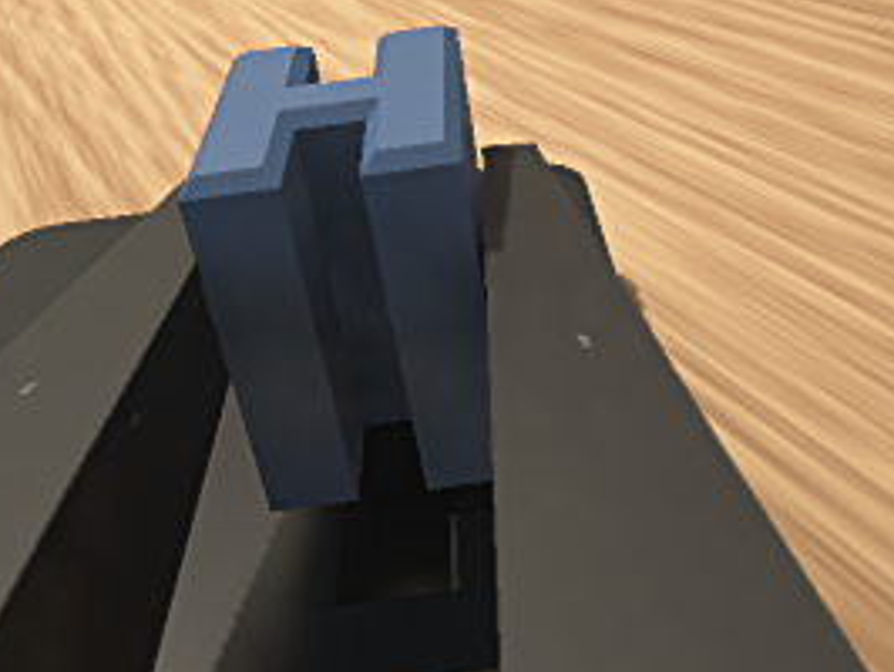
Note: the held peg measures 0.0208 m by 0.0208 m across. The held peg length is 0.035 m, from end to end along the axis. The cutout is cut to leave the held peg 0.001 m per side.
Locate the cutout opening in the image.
(468, 472)
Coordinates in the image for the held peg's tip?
(399, 404)
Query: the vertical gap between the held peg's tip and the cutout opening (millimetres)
5 mm
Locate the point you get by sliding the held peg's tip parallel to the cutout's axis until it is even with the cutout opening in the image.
(406, 451)
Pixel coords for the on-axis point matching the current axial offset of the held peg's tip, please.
(462, 424)
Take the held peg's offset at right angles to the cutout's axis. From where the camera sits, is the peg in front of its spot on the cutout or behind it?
behind
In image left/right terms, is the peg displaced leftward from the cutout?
Yes
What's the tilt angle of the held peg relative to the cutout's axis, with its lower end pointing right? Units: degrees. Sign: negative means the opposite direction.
3.0
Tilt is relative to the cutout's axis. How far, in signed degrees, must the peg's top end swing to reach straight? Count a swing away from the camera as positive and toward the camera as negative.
+8.0°
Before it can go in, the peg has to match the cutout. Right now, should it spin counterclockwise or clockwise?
counterclockwise
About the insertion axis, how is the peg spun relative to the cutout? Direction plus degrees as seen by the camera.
CW 2.1°
